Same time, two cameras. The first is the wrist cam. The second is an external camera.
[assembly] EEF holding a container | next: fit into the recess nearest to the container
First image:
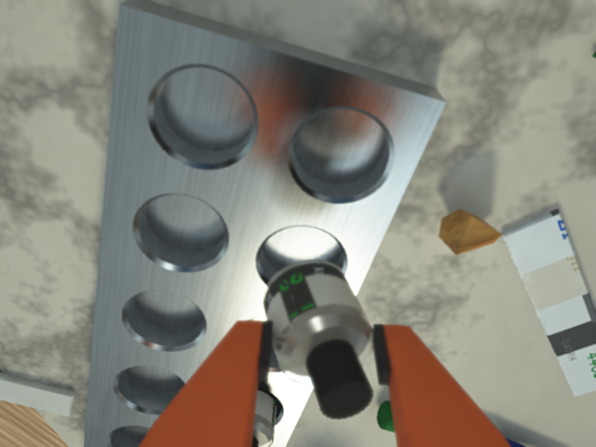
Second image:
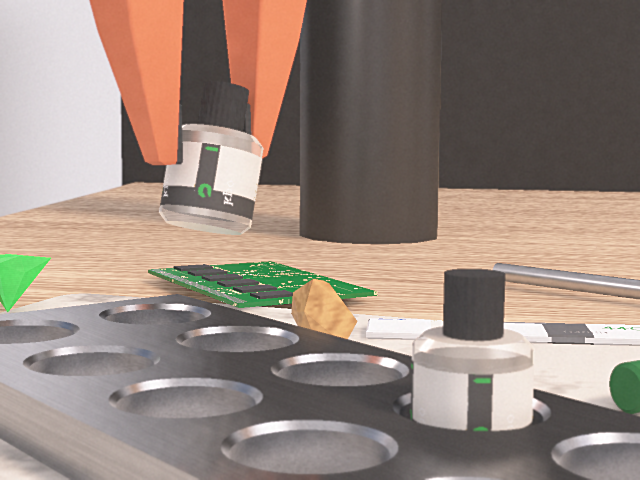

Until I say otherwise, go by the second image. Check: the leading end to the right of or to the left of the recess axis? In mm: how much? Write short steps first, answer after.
Leading end at (203, 228), recess at (237, 338)
Gap along the axis ≈ 26.3 mm
Pushed straight in, it lands at (204, 331)
Its miss has a component of 33.6 px to the left
Scale that way ≈ 4.03 px/mm
Offset = 33.6 / 4.03 = 8.3 mm
Answer: 8.3 mm left
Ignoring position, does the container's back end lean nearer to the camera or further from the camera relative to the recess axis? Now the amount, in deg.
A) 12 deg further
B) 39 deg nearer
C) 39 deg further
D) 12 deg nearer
A
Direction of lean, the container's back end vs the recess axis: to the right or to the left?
Right
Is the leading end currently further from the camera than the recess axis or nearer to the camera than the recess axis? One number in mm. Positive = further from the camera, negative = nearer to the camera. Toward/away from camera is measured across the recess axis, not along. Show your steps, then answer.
The second image: leading end at (203, 228), recess at (237, 338)
The first image: leading end at (303, 290), recess at (301, 264)
Let g be the gap along the axis, d the offset away from the second image's camera, and s the offset to the right in the second image
s ≈ -8.3 mm
In the second image it looks 27.5 mm out along the axis: 0.98 g + 0.21 d = 27.5
In the first image it looks 0.7 mm across the axis (right is positive): 0.75 d + 0.66 s = 0.7
Solving: g = 26.3 mm, d = 8.2 mm
Answer: 8.2
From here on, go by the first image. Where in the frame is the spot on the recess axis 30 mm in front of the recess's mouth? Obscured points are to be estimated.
(300, 331)
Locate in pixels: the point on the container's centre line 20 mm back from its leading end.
(324, 344)
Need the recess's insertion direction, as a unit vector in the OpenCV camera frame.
[0.02, -0.55, 0.84]
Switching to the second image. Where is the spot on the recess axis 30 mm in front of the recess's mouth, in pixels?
(237, 216)
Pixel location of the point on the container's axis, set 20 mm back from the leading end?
(216, 149)
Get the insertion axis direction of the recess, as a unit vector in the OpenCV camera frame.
[-0.01, 0.99, 0.12]
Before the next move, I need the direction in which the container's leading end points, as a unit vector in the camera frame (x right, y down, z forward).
[-0.15, 0.98, -0.10]
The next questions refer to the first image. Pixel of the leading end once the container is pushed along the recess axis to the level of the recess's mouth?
(304, 234)
